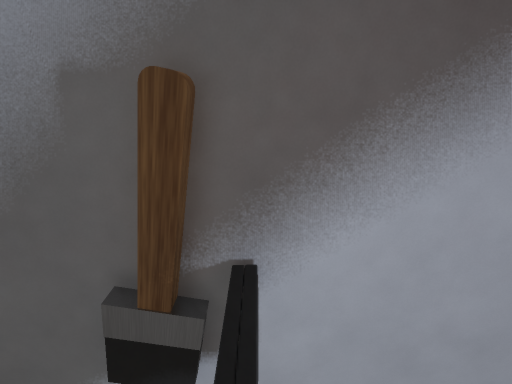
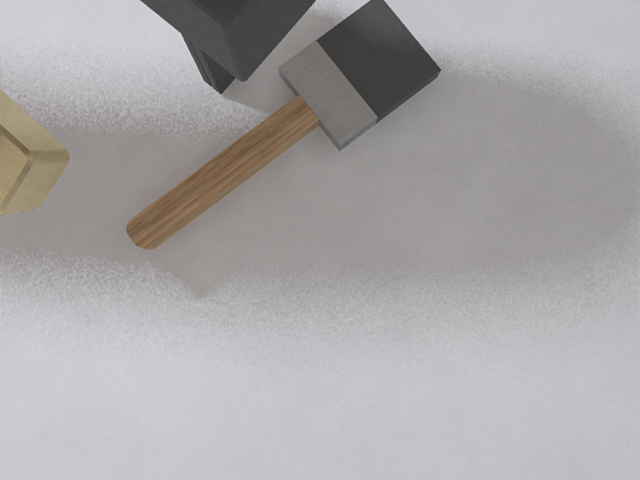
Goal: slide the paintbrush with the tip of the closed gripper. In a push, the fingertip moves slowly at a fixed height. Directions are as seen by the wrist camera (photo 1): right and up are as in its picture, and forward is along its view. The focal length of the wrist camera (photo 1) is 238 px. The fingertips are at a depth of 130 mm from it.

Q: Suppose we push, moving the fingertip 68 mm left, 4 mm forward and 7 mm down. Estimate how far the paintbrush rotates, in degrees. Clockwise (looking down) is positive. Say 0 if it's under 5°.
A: -19

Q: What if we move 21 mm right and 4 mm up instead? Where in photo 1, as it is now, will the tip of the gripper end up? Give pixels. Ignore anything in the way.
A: (284, 271)
